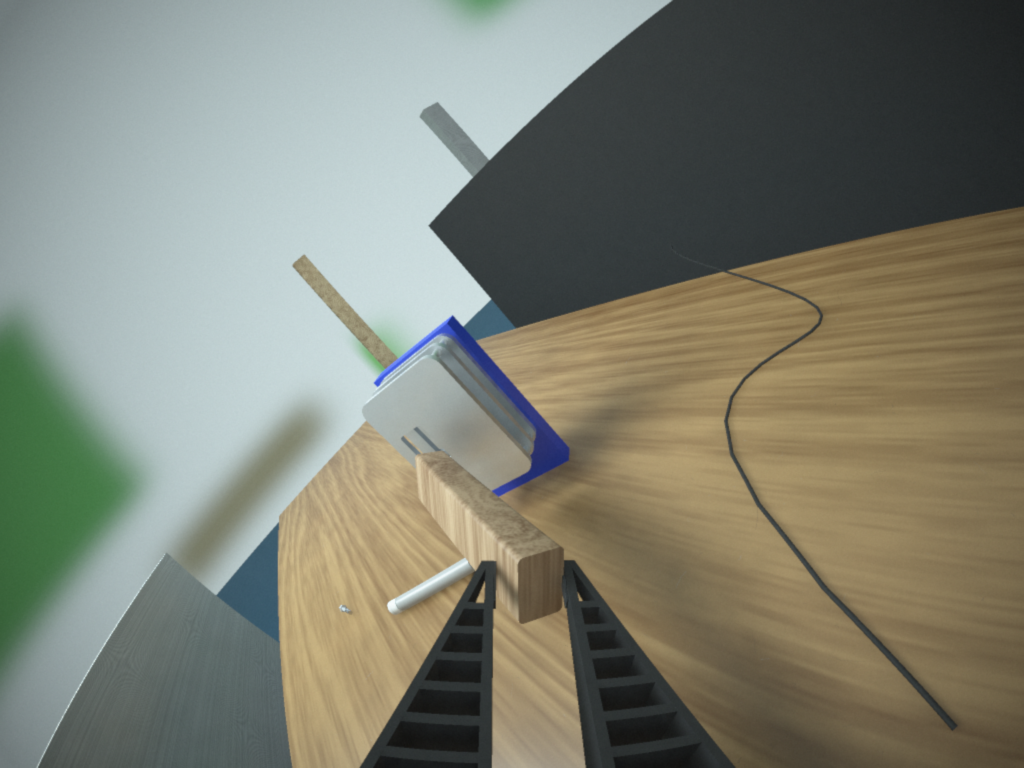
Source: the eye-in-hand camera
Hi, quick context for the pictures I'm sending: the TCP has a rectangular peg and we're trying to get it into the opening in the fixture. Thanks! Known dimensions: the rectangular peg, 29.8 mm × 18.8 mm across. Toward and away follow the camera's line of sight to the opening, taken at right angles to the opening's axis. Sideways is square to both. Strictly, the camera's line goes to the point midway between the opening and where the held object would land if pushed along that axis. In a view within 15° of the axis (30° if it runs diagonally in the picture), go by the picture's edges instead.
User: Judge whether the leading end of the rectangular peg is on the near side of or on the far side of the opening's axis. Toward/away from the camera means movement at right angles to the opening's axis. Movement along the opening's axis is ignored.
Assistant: far side

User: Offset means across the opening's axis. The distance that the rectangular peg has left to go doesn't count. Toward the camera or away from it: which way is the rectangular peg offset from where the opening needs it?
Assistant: Away

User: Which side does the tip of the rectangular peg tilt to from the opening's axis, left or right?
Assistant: left

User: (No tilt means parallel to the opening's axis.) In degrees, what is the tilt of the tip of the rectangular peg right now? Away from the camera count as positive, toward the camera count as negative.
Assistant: +34.2°

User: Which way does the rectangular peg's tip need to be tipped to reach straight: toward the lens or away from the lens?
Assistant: Toward the lens, by 34.2°.

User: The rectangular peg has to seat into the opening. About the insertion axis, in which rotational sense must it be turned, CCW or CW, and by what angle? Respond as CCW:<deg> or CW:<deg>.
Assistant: CCW:41.6

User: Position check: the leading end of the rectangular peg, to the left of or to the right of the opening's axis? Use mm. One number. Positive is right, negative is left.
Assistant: 10.2

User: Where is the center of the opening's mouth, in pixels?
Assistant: [425, 448]

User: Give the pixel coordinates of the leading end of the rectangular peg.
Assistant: [431, 475]

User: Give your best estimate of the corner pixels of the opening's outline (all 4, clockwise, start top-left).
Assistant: [399, 438], [419, 424], [452, 457], [432, 470]

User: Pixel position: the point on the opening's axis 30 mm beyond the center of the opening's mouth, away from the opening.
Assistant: [411, 479]

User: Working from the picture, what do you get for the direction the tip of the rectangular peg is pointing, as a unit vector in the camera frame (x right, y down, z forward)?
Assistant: [-0.45, -0.15, 0.88]

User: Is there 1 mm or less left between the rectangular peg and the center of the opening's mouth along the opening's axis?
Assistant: no

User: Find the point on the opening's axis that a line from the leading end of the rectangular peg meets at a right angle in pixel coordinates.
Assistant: [417, 466]

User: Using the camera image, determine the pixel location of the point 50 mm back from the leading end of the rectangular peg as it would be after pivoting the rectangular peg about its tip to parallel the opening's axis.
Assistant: [406, 537]
